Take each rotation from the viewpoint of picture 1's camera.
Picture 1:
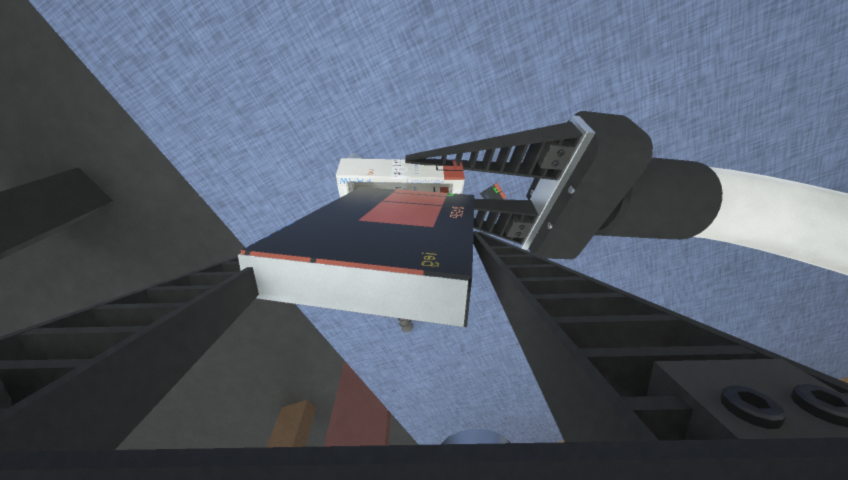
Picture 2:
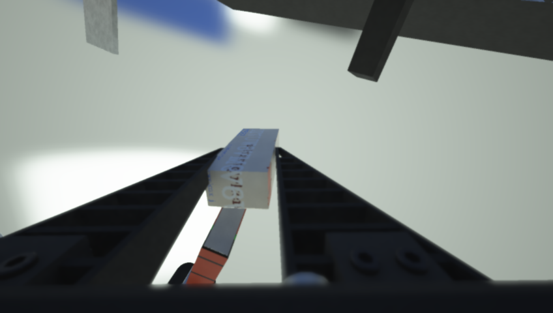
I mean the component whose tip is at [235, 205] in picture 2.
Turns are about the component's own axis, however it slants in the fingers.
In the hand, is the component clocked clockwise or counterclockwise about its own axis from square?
Clockwise
